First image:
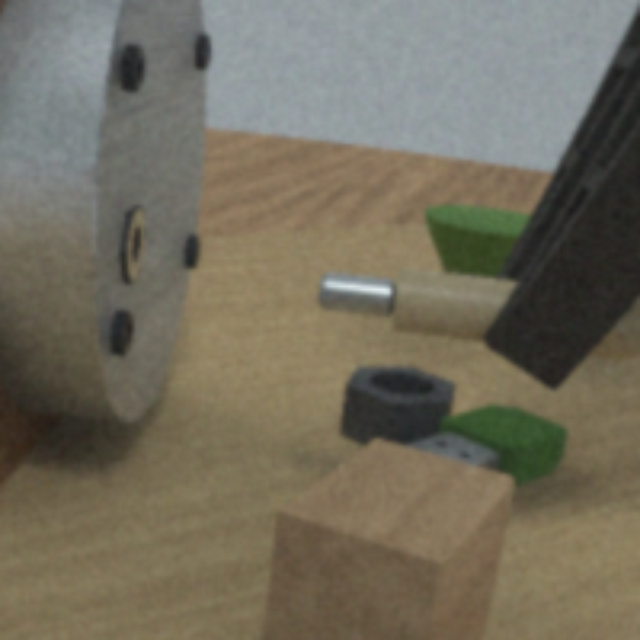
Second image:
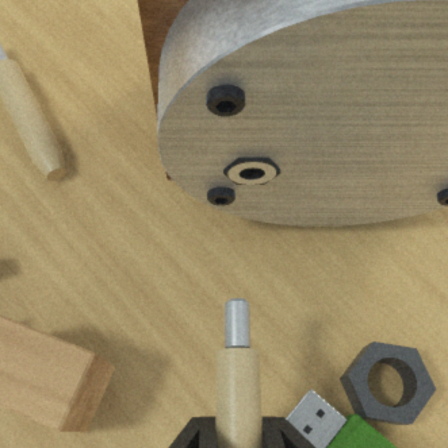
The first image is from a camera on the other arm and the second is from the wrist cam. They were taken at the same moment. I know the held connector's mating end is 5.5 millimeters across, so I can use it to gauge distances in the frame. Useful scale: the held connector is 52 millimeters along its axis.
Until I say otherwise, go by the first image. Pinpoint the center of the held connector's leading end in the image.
[319, 290]
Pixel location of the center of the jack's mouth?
[136, 244]
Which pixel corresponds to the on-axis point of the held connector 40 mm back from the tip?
[590, 323]
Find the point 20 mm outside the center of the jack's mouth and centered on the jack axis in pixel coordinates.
[267, 257]
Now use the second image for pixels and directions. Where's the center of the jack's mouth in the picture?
[252, 173]
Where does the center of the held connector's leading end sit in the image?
[236, 300]
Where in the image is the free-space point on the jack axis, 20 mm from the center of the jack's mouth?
[254, 258]
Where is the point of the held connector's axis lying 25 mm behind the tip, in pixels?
[238, 421]
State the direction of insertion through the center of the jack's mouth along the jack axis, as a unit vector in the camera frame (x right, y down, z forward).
[0.00, -0.96, 0.28]
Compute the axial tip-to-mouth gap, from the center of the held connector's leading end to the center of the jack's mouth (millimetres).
28.4 mm
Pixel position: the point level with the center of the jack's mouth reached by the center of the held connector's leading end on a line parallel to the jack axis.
[235, 180]
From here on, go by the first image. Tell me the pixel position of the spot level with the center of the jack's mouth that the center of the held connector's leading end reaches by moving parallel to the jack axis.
[129, 269]
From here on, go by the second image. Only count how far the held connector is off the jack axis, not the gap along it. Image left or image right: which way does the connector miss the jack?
Image left
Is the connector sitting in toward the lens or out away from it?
out
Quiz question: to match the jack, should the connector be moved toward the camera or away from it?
Toward it
